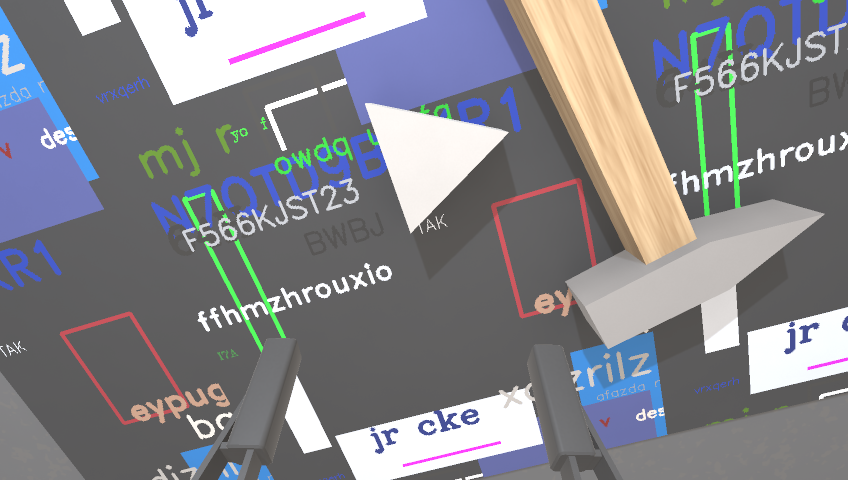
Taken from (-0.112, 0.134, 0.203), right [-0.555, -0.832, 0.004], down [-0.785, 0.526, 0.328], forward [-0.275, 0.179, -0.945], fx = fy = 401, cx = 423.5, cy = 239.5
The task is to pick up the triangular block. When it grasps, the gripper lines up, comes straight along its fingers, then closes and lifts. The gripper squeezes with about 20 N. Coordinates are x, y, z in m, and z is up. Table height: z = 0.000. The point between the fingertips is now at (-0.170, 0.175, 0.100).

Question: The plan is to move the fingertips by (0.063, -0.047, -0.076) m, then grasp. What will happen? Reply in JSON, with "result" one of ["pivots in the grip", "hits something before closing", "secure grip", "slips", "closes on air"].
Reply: {"result": "closes on air"}

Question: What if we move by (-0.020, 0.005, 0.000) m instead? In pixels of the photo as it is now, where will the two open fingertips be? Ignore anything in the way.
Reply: (329, 401) and (547, 406)

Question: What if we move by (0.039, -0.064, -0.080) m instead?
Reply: (410, 105) and (569, 110)

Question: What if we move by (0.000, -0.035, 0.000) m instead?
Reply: (394, 290) and (635, 296)

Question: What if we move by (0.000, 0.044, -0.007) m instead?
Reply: (203, 399) and (409, 404)

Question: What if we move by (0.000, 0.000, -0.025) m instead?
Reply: (320, 307) and (511, 312)

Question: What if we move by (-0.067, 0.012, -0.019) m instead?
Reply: (398, 452) and (572, 456)

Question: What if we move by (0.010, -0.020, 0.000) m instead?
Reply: (332, 289) and (573, 295)

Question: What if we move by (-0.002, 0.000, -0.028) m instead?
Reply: (326, 308) and (513, 312)
